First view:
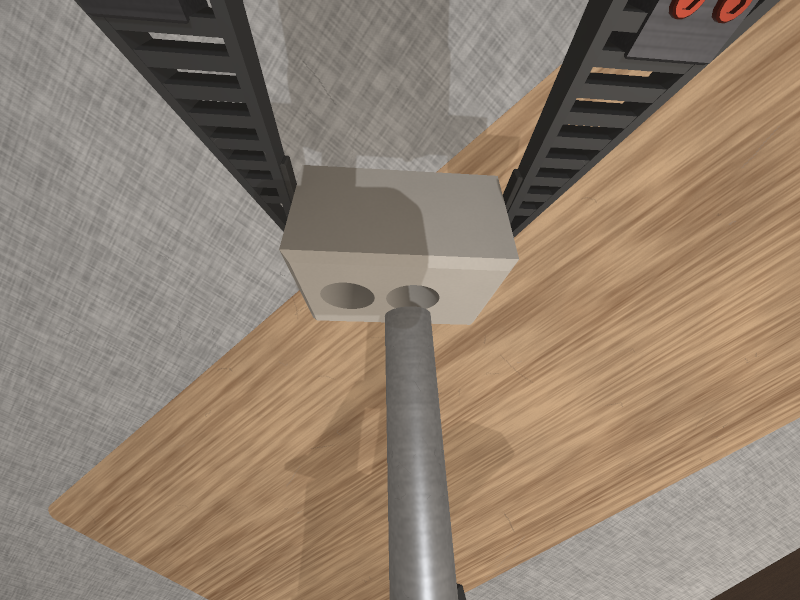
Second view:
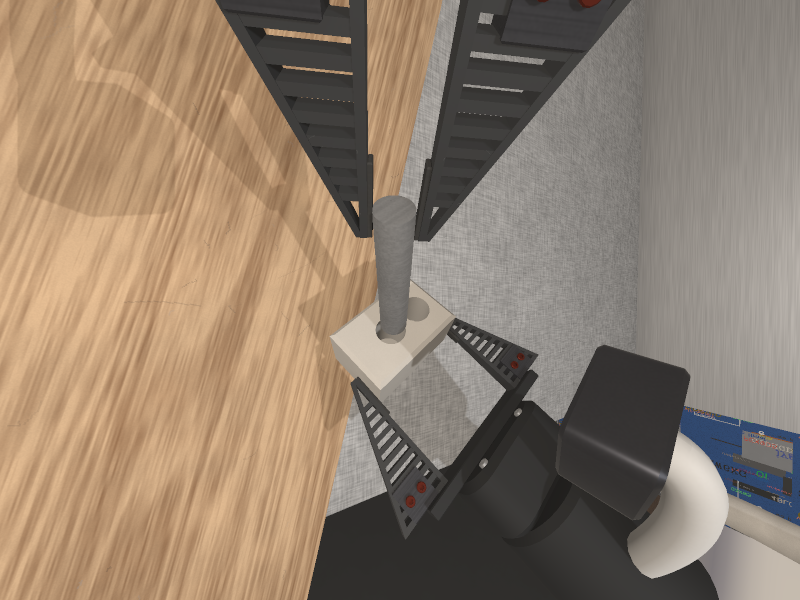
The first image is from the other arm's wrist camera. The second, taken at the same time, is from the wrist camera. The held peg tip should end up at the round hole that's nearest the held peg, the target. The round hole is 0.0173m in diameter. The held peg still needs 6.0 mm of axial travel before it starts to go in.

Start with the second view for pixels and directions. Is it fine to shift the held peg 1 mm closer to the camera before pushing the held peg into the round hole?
No. Swing the held peg's tail end 4° right, pivoting on its tip. Then make that move, and guide it straight in.
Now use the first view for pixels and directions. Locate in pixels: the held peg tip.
[407, 315]
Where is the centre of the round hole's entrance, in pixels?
[412, 299]
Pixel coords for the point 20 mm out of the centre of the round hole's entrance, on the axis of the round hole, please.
[414, 359]
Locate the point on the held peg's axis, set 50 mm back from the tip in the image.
[418, 513]
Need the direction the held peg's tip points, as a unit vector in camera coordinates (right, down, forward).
[-0.04, -0.90, 0.44]
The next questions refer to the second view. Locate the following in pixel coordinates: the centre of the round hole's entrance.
[390, 330]
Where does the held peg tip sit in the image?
[393, 323]
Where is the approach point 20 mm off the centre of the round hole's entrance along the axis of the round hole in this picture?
[393, 312]
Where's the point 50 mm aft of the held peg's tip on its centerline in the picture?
[393, 264]
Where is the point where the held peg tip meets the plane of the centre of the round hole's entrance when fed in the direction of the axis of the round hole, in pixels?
[392, 328]
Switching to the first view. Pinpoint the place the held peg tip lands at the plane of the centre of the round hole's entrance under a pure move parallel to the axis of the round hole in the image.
[407, 299]
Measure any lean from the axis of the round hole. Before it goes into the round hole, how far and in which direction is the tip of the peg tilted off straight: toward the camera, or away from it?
3° toward the camera
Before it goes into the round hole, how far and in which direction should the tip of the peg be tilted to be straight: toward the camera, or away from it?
3° away from the camera
